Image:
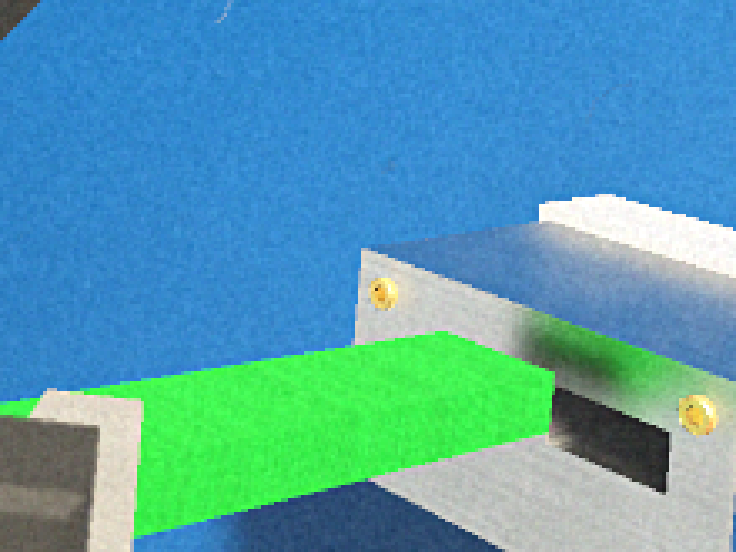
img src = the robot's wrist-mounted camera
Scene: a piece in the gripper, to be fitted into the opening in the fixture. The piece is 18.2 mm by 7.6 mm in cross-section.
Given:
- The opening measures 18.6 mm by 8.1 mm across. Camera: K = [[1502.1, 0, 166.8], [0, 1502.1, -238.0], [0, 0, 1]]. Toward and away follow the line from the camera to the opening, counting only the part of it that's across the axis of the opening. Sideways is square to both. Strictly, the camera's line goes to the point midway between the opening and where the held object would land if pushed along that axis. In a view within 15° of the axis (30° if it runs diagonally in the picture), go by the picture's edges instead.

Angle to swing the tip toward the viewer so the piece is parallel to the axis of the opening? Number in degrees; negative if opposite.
1
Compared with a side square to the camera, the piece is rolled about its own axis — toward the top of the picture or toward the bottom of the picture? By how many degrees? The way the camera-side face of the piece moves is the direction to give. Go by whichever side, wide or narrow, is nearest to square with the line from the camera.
27 degrees down
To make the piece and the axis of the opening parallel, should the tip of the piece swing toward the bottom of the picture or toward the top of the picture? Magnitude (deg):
1 degree up
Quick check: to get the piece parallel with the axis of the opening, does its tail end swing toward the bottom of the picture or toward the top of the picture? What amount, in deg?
1 degree down
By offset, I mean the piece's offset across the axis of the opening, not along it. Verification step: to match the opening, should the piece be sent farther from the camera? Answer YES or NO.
NO
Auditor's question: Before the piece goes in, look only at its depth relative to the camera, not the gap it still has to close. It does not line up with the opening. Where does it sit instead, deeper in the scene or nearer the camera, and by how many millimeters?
Deeper in the scene, 7.8 mm
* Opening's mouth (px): (606, 437)
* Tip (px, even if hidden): (497, 379)
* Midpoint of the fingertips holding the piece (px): (88, 462)
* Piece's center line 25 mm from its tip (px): (378, 403)
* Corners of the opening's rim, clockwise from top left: (550, 383), (671, 432), (666, 495), (544, 442)
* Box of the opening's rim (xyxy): [544, 383, 671, 495]
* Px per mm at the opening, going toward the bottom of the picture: 8.4
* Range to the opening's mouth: 22.9 cm
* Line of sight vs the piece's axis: 37 degrees
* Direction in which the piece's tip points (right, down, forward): [0.74, 0.15, 0.65]
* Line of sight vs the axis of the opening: 36 degrees
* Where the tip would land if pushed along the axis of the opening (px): (533, 369)
